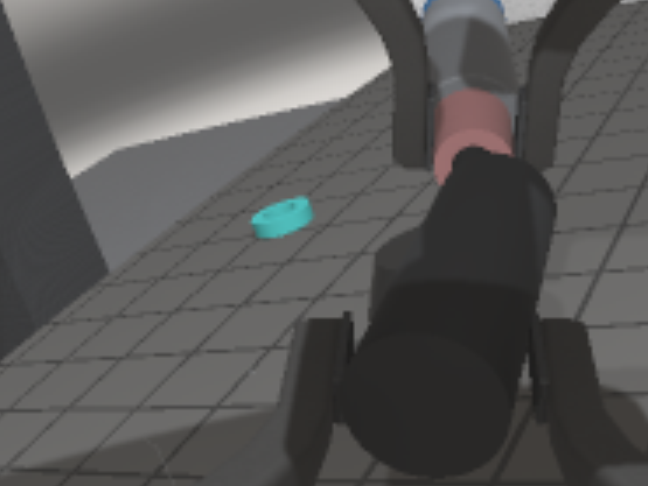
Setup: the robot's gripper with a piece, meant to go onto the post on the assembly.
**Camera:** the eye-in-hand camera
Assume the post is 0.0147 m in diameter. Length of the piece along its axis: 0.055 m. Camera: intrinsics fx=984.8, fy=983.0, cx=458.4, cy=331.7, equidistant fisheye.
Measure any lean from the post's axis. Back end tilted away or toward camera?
toward
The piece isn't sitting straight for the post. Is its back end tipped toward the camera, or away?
Toward
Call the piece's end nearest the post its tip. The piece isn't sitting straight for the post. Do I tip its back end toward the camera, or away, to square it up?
Away
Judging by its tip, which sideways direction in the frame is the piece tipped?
Right
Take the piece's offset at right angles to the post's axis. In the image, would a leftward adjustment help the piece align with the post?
Yes
